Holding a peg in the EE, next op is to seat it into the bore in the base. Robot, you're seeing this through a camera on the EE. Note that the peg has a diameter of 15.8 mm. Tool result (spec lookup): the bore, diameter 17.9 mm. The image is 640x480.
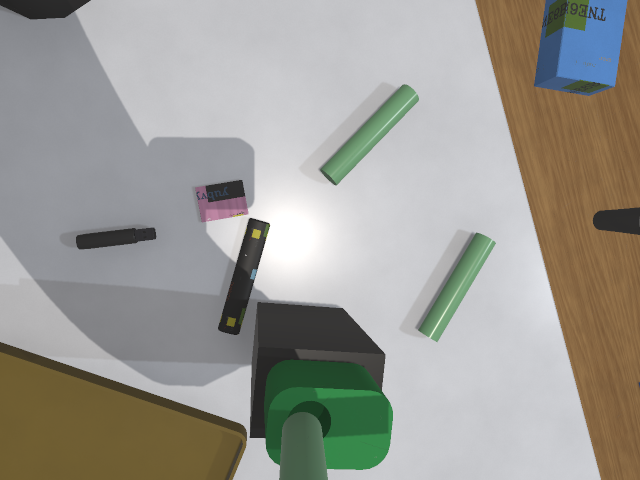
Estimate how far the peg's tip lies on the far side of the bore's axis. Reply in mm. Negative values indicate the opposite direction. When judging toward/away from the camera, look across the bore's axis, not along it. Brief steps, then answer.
Tip at (302, 431), bore at (309, 422)
Gap along the axis ≈ 0.8 mm
Pushed straight in, it lands at (301, 430)
Its miss has a component of 5.6 px to the far side
Scale that way ≈ 2.41 px/mm
Offset = 5.6 / 2.41 = 2.3 mm
Answer: 2.3
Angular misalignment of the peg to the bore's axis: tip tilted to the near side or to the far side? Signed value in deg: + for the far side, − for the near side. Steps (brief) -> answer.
If it were straight, the peg would be seen about 26° from end-on
It's seen about 25° from end-on
Its rear end leans 26 - 25 = 1° to the near side, so its tip points to the far side
Answer: 1
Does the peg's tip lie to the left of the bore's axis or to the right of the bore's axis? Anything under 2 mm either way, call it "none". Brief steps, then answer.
Tip at (302, 431), bore at (309, 422)
Gap along the axis ≈ 0.8 mm
Pushed straight in, it lands at (301, 430)
Its miss has a component of 8.9 px left
Scale that way ≈ 2.52 px/mm
Offset = 8.9 / 2.52 = 3.5 mm
Answer: Left
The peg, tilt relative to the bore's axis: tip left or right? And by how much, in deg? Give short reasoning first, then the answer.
Tip at (302, 431)
30 mm back along its center line: (303, 473)
If it were straight, that would be at (310, 472)
The difference has a component of 7.4 px left
At about 3.03 px/mm, that's 7.4 / 3.03 = 2.4 mm
Its rear end leans asin(2.4 / 30) = 5° that way, so its tip points right
Answer: Right, 5 degrees
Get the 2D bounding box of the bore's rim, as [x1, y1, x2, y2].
[286, 400, 331, 444]
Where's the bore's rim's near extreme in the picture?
(304, 401)
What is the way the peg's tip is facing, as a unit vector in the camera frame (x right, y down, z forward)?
[-0.05, -0.05, 1.00]
